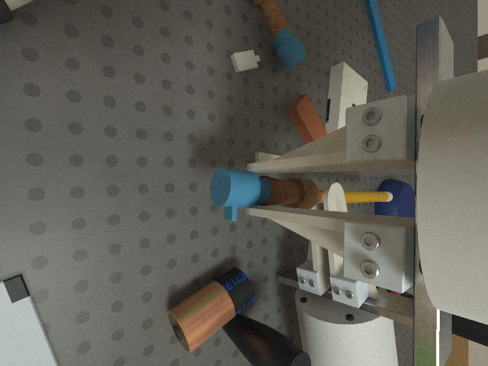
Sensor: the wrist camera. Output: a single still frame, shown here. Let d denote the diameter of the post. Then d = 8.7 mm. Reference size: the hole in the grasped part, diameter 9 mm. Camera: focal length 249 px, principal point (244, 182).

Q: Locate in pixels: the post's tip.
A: (315, 196)

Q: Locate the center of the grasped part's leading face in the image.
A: (306, 194)

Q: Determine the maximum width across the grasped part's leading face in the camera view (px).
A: 29 px

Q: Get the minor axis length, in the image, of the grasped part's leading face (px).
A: 24 px

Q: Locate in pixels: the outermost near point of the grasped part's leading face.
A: (319, 194)

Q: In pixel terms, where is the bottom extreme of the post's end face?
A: (315, 203)

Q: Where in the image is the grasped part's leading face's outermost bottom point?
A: (306, 209)

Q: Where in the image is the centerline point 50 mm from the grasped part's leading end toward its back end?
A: (242, 188)

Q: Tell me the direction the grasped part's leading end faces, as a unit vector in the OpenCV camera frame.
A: [0.80, 0.09, 0.59]

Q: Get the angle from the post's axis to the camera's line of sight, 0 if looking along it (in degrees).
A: 32 degrees

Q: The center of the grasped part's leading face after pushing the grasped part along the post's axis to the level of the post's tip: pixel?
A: (318, 194)

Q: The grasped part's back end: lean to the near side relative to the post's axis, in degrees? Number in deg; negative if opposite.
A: -5

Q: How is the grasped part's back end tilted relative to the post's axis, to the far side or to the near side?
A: far side

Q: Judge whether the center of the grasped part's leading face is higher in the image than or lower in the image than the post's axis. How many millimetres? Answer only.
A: higher, 1.4 mm

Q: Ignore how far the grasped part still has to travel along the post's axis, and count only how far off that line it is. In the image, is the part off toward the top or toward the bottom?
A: Top

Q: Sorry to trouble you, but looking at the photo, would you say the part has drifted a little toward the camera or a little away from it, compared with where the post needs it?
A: toward

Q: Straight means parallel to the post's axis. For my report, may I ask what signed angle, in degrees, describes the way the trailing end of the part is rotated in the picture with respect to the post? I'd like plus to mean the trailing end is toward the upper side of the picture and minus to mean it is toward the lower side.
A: +3°

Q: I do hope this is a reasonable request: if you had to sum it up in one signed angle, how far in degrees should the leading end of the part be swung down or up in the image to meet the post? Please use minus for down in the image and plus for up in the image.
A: +3°
